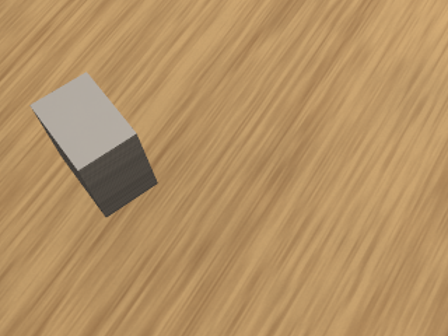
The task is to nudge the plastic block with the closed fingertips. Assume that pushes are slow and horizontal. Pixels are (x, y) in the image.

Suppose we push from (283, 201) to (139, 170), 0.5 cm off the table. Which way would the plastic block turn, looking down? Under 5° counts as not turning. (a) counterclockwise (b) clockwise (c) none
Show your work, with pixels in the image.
In the image, it goes mostly left.
The center of mass is at (96, 145). Projected to the push's height, it's at (105, 162).
The push's line passes through the center of mass.
Pushing left, through the center of mass, slides it with almost no turn.
Answer: c
